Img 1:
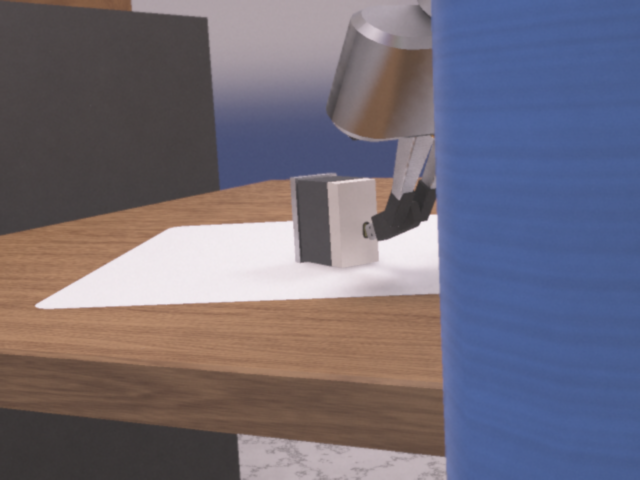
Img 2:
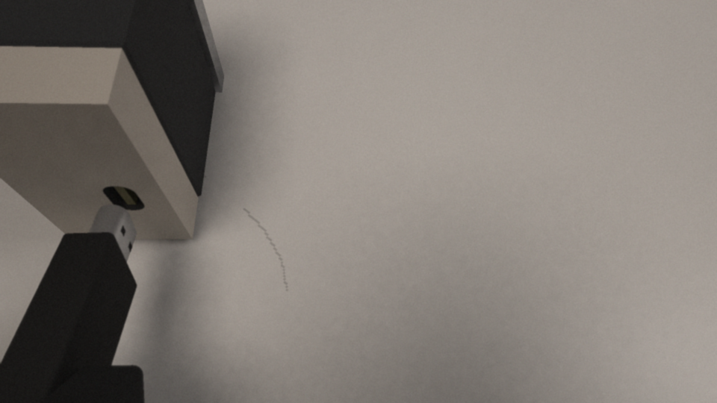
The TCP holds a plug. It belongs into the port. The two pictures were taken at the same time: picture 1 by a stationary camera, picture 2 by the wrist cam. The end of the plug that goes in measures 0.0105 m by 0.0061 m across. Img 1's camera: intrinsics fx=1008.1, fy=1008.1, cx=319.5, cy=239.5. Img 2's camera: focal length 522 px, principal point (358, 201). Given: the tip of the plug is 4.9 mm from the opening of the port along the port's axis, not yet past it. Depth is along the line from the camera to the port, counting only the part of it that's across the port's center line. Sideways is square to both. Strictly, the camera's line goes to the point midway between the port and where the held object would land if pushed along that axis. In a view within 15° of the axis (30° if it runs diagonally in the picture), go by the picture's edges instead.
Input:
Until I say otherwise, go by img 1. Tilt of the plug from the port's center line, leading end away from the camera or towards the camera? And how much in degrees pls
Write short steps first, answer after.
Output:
Leading end at (370, 232)
30 mm back along its center line: (397, 220)
If it were straight, that would be at (399, 236)
The difference has a component of 2.2 px towards the camera
At about 1.29 px/mm, that's 2.2 / 1.29 = 1.7 mm
Its tail end leans asin(1.7 / 30) = 3° that way, so its leading end points away from the camera
Answer: 3° away
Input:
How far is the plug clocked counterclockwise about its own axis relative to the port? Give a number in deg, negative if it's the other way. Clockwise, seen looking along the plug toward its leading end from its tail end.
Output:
1
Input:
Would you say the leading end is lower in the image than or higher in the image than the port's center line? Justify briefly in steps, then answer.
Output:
Leading end at (370, 232), port at (366, 230)
Gap along the axis ≈ 4.9 mm
Pushed straight in, it lands at (365, 231)
Its miss has a component of 1.8 px down in the image
Scale that way ≈ 1.56 px/mm
Offset = 1.8 / 1.56 = 1.2 mm
Answer: lower
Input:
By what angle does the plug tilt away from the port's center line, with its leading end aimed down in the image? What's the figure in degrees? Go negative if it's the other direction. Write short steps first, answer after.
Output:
Leading end at (370, 232)
30 mm back along its center line: (397, 220)
If it were straight, that would be at (399, 236)
The difference has a component of 15.9 px up in the image
At about 1.63 px/mm, that's 15.9 / 1.63 = 9.8 mm
Its tail end leans asin(9.8 / 30) = 19° that way, so its leading end points down in the image
Answer: 19
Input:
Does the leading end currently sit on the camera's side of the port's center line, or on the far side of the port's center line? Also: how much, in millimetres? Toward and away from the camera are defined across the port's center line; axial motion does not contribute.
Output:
0.4 mm to the camera's side
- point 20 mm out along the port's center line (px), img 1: (385, 232)
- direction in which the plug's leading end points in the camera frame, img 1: [-0.51, 0.25, 0.82]
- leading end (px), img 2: (118, 222)
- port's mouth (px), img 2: (124, 198)
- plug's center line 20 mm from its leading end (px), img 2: (86, 302)
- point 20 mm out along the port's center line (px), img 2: (104, 291)
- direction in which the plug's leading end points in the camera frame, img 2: [-0.04, -0.69, 0.72]
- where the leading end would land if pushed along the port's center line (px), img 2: (122, 201)
